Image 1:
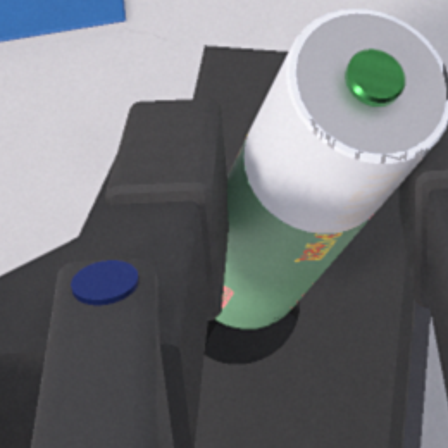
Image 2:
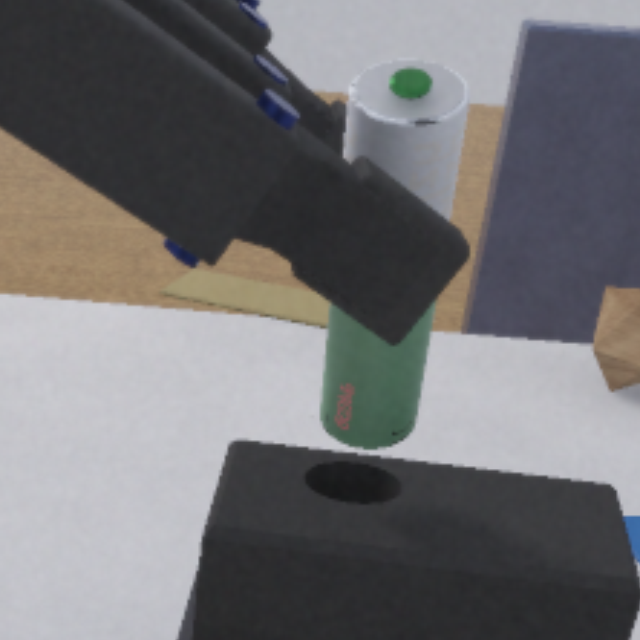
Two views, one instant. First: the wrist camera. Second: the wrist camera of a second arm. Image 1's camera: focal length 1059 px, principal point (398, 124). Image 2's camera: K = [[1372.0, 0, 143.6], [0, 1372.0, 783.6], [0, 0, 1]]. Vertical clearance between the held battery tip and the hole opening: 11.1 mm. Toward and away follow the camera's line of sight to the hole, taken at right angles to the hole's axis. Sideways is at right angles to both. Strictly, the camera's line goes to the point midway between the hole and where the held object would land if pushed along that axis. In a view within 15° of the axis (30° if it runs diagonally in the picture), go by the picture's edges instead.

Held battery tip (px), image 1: (245, 271)
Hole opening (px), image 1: (241, 307)
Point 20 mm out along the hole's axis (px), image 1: (219, 244)
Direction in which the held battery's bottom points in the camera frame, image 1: [-0.33, 0.43, 0.84]
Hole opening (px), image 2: (353, 482)
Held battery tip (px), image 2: (367, 418)
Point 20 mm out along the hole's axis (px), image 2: (373, 354)
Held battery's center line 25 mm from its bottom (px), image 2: (386, 272)
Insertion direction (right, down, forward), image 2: [-0.06, 0.80, 0.60]
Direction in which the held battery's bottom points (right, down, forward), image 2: [0.03, 0.56, 0.83]
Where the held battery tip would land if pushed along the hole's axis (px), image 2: (356, 487)
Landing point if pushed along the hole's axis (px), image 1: (256, 305)
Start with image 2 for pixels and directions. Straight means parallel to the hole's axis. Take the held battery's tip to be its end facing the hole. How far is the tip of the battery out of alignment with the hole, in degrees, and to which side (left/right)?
2 degrees, right
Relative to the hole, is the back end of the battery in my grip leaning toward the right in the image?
No
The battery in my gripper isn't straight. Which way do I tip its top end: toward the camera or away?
Away from the camera.
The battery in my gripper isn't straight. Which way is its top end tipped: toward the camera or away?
Toward the camera.
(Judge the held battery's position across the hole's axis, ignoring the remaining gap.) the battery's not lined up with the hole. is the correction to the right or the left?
to the left
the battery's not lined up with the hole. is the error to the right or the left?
to the right
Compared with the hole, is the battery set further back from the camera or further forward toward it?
Further forward
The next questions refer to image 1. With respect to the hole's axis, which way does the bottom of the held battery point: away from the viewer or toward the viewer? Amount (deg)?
11° away
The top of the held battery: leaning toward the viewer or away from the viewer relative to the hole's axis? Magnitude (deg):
11° toward
